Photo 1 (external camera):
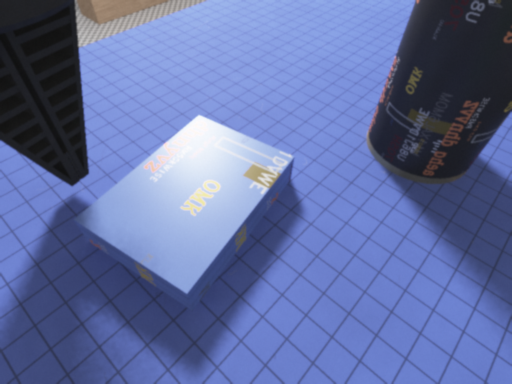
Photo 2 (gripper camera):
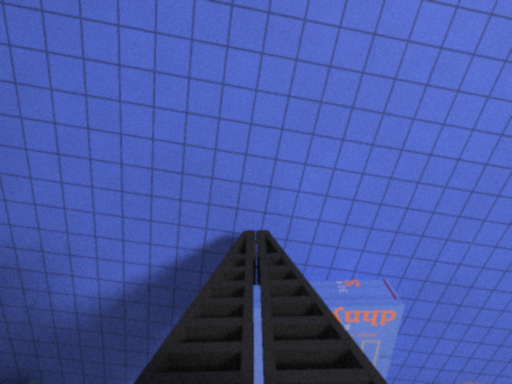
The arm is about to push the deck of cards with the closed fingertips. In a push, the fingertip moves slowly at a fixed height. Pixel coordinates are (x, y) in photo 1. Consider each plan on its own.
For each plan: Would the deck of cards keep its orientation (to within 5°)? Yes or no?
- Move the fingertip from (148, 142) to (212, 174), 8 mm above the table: No
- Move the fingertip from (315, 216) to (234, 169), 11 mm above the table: No
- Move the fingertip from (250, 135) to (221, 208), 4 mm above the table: No
